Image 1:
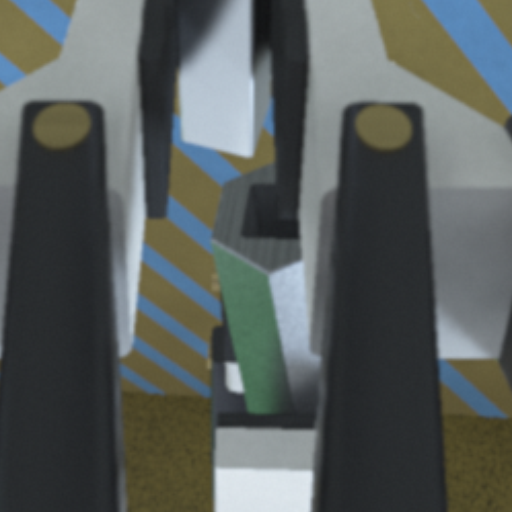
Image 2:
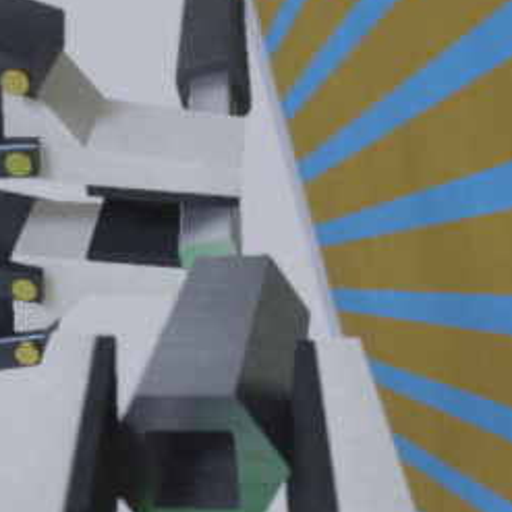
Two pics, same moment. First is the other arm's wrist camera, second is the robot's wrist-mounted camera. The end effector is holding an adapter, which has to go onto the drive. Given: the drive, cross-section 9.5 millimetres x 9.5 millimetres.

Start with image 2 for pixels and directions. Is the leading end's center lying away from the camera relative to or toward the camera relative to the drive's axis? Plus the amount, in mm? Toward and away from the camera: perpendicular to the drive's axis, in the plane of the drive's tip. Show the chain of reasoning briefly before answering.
Image 2: leading end at (238, 313), drive at (211, 265)
Image 1: leading end at (278, 210), drive at (226, 119)
Let g be the gap along the axis, d the offset away from image 2's camera, and s the offset to the right in image 2
s ≈ 4.2 mm
In image 2 it looks 6.8 mm out along the axis: 0.52 g + 0.85 d - 0.02 s = 6.8
In image 1 it looks 12.7 mm out along the axis: 0.63 g - 0.06 d - 0.78 s = 12.7
Solving: g = 24.7 mm, d = -7.0 mm
Answer: toward, 7.0 mm

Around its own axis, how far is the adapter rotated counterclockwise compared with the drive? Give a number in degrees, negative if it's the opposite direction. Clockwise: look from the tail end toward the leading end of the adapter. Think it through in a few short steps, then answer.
Across its leading end, its midline runs from (170, 314) to (306, 312)
Matched to the drive, that would run from (172, 322) to (305, 304)
So it's rolled about 7° clockwise
Answer: -7

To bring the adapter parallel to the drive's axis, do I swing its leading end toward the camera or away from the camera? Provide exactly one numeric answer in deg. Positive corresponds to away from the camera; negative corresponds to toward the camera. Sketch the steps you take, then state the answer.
Leading end at (238, 313)
30 mm back along its center line: (206, 421)
If it were straight, that would be at (242, 456)
The difference has a component of 31.1 px toward the camera
At about 6.52 px/mm, that's 31.1 / 6.52 = 4.8 mm
Its tail end leans asin(4.8 / 30) = 9° that way, so its leading end points away from the camera
Answer: -9

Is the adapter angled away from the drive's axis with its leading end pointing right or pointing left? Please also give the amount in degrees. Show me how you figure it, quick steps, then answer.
Leading end at (238, 313)
30 mm back along its center line: (206, 421)
If it were straight, that would be at (242, 456)
The difference has a component of 35.3 px left
At about 8.47 px/mm, that's 35.3 / 8.47 = 4.2 mm
Its tail end leans asin(4.2 / 30) = 8° that way, so its leading end points right
Answer: right, 8 degrees
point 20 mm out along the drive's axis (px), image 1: (227, 213)
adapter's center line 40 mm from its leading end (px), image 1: (311, 393)
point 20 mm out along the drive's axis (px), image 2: (210, 334)
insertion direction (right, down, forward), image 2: [0.01, -0.48, 0.88]
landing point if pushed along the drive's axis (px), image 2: (235, 229)
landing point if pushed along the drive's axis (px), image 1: (282, 95)

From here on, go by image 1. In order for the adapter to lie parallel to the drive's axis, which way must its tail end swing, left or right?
left

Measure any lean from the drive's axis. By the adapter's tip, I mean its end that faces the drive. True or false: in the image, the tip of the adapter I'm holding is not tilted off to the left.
False
